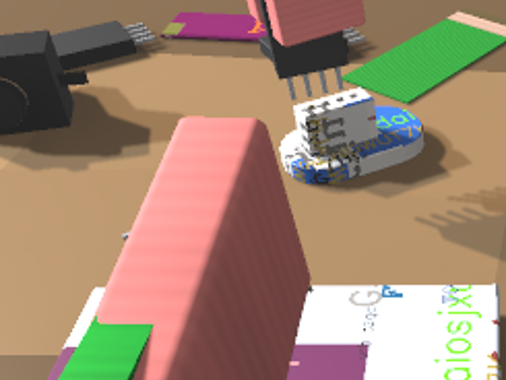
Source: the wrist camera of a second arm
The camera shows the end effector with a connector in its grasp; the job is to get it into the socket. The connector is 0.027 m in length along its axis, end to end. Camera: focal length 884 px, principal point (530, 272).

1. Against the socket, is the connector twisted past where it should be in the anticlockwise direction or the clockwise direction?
clockwise
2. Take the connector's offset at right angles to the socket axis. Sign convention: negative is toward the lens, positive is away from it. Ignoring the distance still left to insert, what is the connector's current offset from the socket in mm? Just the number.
-8
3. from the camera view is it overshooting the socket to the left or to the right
to the left
